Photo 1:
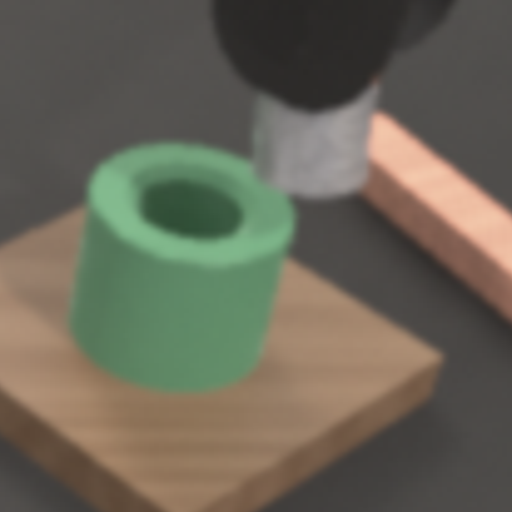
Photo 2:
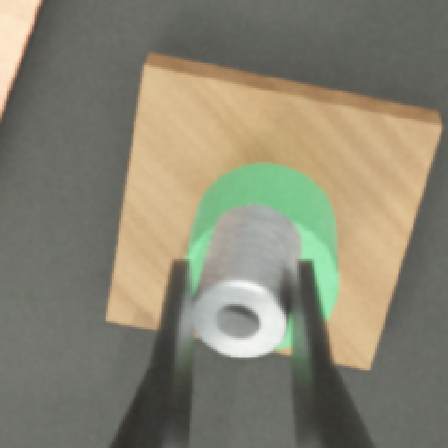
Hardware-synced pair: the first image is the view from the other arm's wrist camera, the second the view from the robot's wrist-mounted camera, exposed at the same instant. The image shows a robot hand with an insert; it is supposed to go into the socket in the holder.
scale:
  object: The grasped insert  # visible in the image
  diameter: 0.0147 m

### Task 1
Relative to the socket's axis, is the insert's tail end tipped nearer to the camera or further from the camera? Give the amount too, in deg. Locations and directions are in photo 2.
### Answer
further, 11 deg
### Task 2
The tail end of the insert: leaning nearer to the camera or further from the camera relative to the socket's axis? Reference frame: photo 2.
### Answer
further
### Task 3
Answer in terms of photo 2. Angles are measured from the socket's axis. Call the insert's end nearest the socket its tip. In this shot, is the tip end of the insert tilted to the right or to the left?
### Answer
It's tilted to the right.
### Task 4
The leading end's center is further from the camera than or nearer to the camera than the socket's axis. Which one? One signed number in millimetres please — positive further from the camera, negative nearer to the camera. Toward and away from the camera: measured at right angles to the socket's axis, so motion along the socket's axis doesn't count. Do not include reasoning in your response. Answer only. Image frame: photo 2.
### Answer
-15.2
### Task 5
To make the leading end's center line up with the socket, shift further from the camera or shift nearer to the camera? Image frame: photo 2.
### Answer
further
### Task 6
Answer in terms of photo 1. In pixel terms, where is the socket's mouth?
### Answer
(192, 200)
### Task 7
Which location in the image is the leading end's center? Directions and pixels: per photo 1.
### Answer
(308, 172)
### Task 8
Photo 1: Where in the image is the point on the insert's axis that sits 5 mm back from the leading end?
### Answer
(312, 137)
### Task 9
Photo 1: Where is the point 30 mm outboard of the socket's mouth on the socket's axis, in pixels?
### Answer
(232, 9)
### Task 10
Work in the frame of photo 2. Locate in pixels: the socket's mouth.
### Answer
(260, 286)
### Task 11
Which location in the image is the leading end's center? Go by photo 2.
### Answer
(257, 241)
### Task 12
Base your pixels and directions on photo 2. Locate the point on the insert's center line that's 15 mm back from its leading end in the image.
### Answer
(242, 302)
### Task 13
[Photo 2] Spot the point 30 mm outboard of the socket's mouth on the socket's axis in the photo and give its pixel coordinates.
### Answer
(251, 385)
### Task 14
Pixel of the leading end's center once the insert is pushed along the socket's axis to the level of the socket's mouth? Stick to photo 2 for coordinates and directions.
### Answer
(260, 209)
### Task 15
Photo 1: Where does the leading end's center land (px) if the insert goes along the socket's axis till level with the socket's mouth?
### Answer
(290, 246)
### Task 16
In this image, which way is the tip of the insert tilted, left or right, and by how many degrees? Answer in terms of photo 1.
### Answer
Right, 7 degrees
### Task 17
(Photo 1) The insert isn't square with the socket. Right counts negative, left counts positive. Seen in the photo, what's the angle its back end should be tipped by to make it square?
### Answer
-7°
